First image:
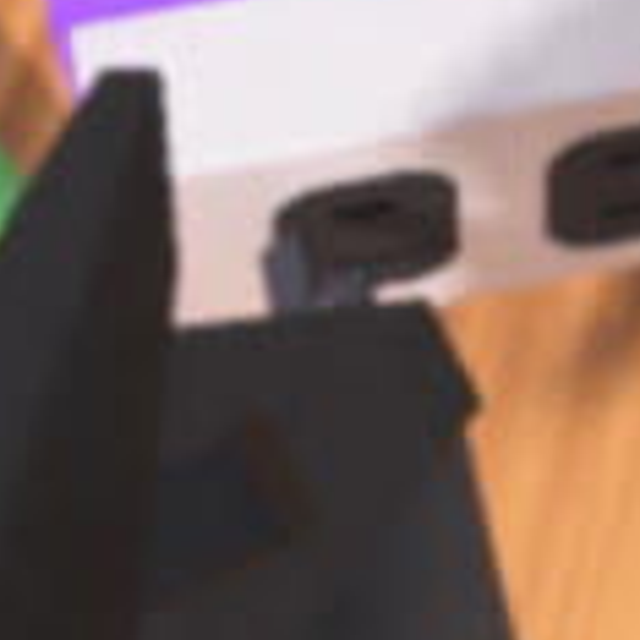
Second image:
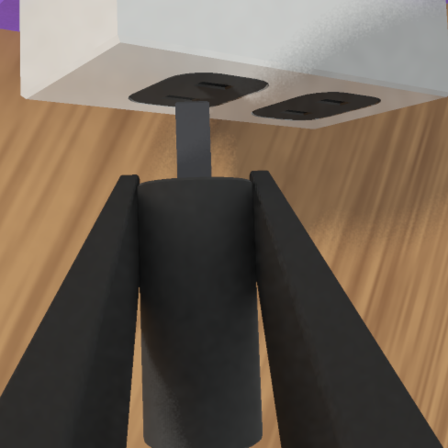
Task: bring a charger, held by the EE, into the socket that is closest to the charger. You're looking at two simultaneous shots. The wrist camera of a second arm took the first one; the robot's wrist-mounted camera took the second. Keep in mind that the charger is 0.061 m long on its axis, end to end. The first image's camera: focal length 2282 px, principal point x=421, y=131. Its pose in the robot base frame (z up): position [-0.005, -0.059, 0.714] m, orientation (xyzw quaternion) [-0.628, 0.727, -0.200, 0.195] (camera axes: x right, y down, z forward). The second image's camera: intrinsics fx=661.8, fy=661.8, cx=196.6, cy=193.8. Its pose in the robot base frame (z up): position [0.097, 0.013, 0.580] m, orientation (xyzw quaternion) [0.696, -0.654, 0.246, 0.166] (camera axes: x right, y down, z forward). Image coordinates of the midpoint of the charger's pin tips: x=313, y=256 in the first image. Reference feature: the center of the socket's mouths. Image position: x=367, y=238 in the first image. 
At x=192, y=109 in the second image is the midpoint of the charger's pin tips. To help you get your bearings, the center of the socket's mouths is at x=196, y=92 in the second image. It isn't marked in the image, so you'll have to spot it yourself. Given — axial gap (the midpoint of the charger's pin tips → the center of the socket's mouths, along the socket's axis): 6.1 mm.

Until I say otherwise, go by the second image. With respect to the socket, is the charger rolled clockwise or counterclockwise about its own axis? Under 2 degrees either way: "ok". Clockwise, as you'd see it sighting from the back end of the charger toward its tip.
Counterclockwise
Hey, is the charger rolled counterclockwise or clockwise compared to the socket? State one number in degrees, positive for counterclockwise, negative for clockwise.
34
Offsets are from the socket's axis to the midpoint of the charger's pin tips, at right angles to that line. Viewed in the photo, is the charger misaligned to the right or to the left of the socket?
Left
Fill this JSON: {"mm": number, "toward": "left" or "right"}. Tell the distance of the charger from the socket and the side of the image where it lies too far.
{"mm": 1.0, "toward": "left"}
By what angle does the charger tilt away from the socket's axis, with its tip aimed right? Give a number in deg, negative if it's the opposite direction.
0
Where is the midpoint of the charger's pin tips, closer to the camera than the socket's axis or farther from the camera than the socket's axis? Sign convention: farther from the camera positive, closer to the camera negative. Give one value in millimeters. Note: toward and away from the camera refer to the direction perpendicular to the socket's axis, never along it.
-11.5
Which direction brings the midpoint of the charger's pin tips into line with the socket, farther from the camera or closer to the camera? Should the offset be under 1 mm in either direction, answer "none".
Farther
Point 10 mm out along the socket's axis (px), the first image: x=383, y=307
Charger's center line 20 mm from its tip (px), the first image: x=344, y=404
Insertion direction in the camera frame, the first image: [-0.20, -0.82, 0.53]
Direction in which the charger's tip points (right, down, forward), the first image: [-0.20, -0.82, 0.53]
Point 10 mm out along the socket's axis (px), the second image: x=198, y=138
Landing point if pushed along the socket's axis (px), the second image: x=191, y=78
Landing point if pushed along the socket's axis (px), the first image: x=304, y=213
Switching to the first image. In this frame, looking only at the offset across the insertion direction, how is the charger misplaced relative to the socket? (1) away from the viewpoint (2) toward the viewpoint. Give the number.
2
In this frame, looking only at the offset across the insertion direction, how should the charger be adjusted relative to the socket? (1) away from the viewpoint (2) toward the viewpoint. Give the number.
1
